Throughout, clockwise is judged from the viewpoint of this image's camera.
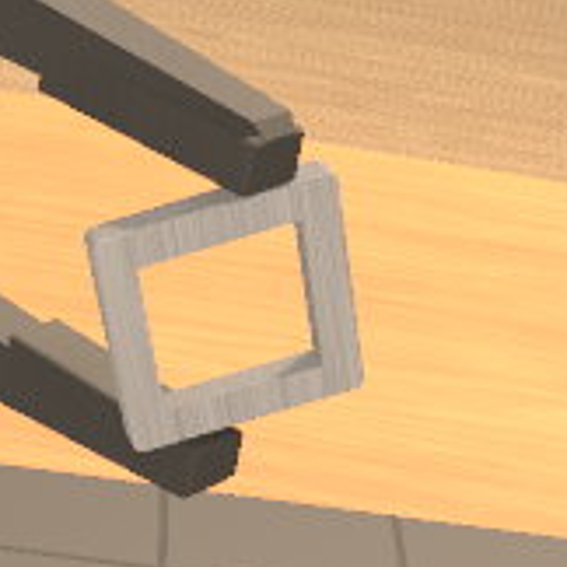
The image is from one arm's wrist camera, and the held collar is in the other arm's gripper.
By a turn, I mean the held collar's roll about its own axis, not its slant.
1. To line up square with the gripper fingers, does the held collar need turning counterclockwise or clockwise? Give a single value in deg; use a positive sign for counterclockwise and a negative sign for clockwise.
-18
